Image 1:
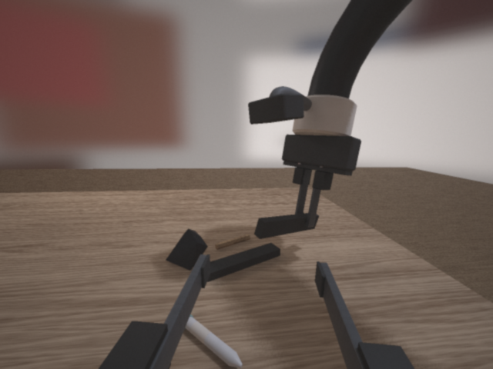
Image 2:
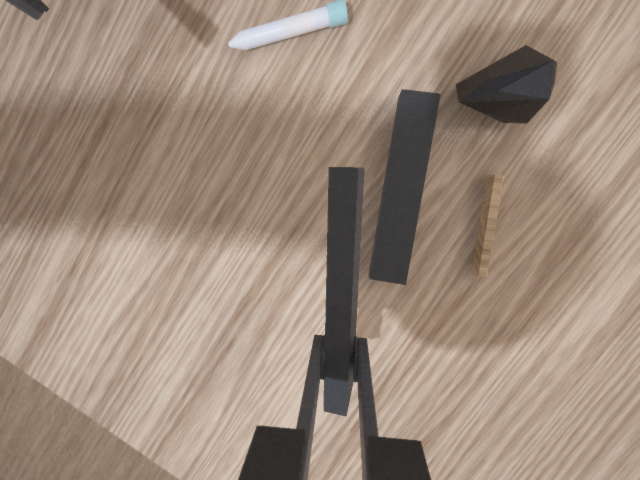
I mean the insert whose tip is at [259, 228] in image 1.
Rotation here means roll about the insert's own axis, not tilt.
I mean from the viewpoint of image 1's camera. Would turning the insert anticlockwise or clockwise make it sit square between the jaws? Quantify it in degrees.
9° anticlockwise
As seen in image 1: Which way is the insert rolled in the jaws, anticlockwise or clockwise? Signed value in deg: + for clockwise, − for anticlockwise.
9
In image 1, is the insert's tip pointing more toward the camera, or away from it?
Toward
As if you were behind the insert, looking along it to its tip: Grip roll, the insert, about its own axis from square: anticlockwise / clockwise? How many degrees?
9° anticlockwise
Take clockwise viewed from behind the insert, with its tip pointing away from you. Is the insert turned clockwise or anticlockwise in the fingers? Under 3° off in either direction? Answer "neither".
Anticlockwise
